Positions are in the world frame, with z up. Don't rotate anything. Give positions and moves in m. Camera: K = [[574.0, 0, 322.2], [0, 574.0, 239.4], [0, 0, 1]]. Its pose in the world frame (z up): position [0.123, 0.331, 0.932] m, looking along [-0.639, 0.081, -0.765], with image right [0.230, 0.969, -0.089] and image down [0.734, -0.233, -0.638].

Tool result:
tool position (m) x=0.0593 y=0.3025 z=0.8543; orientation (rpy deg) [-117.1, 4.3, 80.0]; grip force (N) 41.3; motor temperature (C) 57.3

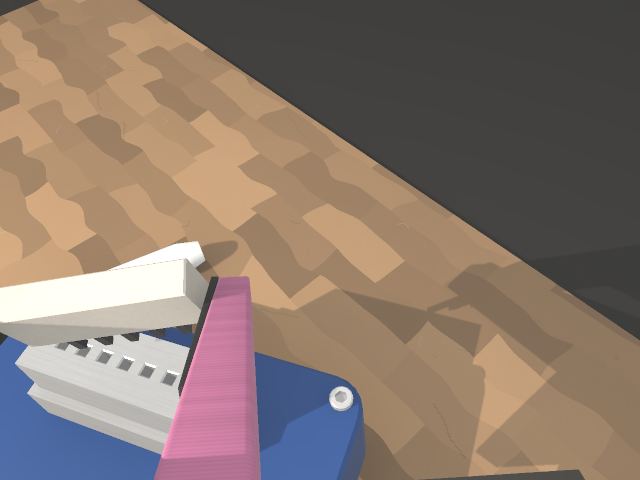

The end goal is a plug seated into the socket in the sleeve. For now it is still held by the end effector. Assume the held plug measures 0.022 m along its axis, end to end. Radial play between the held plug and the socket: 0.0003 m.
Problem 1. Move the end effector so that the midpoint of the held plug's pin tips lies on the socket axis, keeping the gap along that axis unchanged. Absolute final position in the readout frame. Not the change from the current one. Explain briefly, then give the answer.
Now at x=0.0593 y=0.3025 z=0.8543
Move by x=-0.0027 y=-0.0097 z=0.0000
x: 0.0593 - 0.0027 = 0.0566
y: 0.3025 - 0.0097 = 0.2928
z: 0.8543 + 0.0000 = 0.8543
=> x=0.0566 y=0.2928 z=0.8543
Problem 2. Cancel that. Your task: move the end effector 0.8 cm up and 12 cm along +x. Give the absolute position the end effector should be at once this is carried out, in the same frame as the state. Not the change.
x=0.1793 y=0.3025 z=0.8623
